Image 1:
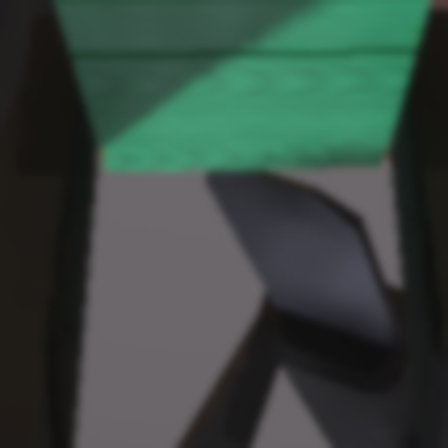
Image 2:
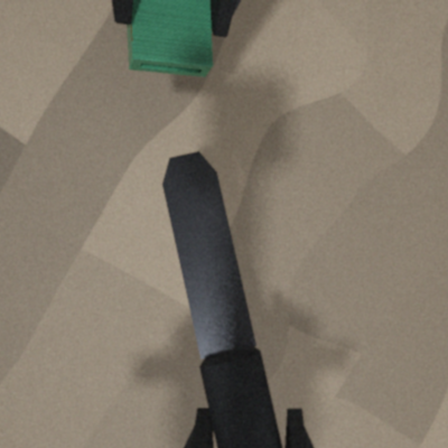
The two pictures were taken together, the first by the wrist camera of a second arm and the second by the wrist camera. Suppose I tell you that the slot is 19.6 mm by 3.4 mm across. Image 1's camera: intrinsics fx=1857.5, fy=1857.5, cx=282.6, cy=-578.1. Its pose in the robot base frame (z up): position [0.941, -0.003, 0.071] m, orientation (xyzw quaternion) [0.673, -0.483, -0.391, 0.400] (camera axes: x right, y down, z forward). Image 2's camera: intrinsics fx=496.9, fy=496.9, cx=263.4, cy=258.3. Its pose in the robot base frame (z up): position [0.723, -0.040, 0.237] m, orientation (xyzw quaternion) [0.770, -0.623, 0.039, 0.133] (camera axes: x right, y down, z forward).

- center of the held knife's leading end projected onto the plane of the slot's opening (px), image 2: (180, 69)
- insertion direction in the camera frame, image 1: [0.02, -0.55, -0.84]
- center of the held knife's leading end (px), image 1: (272, 176)
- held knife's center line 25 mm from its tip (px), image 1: (301, 240)
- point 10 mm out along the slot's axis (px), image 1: (244, 142)
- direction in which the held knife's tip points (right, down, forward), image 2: [-0.23, -0.97, 0.05]
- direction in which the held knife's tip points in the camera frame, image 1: [-0.13, -0.61, -0.78]
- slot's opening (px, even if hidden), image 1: (244, 118)
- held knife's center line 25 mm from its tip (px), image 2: (201, 229)
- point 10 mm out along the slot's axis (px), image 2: (172, 99)
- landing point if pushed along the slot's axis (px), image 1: (275, 114)
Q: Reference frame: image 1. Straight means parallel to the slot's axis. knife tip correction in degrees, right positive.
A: 9
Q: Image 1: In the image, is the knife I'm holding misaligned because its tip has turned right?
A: No
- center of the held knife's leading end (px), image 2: (184, 154)
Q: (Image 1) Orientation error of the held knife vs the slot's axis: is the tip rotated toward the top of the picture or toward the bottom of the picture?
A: up
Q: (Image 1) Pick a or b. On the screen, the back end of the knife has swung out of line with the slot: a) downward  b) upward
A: a
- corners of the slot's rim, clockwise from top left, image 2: (140, 63), (202, 69), (199, 73), (139, 67)
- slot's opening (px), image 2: (171, 68)
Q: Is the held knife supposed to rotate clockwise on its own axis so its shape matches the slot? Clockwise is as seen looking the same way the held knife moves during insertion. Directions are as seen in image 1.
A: yes
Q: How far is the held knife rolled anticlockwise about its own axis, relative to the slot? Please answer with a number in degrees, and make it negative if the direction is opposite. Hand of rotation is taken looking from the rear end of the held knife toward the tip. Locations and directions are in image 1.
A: 20
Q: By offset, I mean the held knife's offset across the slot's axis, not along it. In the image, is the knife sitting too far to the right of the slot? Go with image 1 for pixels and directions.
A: Yes
